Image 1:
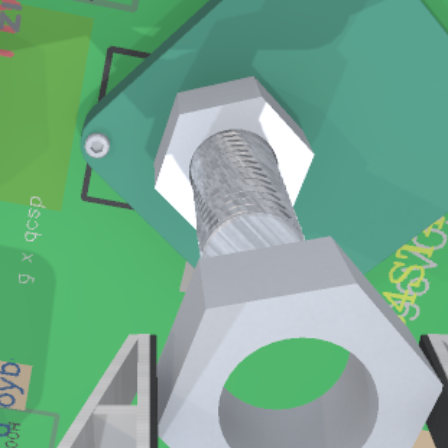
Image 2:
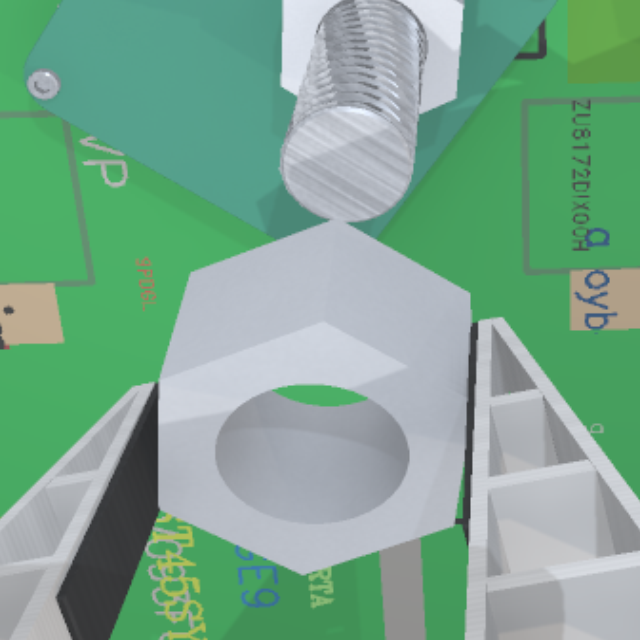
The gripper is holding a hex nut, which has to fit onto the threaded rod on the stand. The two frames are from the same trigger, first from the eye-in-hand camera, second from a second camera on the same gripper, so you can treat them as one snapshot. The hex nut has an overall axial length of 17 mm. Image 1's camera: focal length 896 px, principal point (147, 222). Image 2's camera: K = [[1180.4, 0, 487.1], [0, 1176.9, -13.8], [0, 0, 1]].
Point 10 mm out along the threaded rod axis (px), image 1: (260, 287)
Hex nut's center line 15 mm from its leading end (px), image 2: (314, 441)
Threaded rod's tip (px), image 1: (254, 261)
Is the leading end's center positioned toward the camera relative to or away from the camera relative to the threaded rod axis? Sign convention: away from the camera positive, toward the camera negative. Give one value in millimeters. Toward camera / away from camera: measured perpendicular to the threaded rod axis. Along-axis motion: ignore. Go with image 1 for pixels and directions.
-4.0
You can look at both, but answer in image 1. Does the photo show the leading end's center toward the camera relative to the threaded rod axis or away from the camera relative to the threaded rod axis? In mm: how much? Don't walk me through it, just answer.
Toward, 4.0 mm
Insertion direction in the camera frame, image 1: [0.00, -0.42, 0.91]
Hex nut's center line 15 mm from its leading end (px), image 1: (295, 401)
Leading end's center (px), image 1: (280, 348)
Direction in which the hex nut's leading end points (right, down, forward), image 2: [-0.03, -0.44, 0.90]
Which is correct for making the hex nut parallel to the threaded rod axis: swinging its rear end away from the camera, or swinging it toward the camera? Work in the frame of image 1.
Away
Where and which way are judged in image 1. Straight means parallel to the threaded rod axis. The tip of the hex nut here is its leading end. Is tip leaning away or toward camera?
away
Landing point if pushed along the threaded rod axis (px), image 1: (254, 241)
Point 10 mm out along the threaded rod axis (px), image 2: (338, 203)
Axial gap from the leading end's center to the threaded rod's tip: 35.2 mm
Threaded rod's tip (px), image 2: (346, 167)
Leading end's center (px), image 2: (326, 342)
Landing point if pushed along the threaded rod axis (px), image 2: (355, 190)
